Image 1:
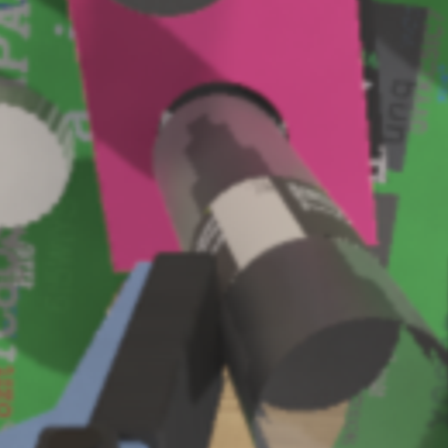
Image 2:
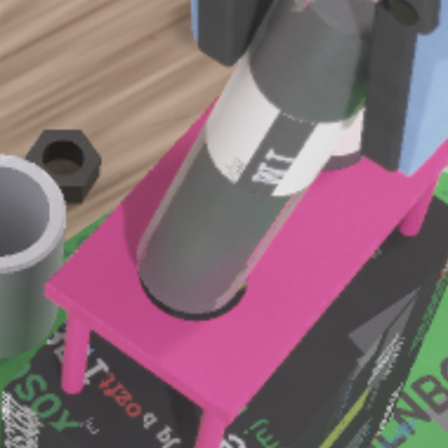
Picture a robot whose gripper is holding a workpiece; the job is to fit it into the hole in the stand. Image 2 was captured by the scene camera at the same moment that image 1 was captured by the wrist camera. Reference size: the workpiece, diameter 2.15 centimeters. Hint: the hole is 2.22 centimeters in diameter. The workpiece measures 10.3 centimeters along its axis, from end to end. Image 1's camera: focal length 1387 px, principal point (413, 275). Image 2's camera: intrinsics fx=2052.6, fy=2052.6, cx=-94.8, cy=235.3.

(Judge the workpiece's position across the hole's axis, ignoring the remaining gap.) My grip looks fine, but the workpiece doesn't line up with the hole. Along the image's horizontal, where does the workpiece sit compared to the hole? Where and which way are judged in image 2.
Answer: To the left of it.

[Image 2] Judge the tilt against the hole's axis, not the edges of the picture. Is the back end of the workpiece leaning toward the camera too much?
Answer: Yes

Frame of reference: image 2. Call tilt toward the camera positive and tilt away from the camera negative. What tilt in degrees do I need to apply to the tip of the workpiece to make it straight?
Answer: +2°

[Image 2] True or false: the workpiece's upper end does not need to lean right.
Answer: true

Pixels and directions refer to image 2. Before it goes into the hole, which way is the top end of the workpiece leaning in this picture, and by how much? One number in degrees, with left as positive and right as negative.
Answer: -10°
